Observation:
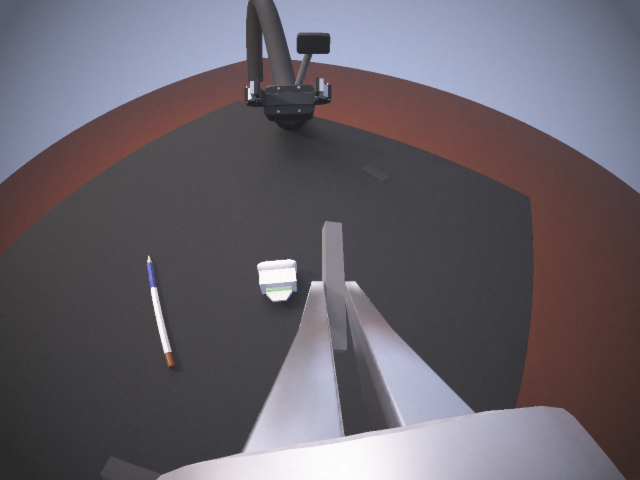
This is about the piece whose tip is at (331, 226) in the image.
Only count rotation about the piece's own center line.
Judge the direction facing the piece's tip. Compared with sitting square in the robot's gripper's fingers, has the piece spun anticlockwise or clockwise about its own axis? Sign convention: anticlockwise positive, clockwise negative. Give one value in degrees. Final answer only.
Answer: 9.6
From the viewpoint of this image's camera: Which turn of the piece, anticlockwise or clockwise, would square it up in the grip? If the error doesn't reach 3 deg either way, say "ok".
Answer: anticlockwise
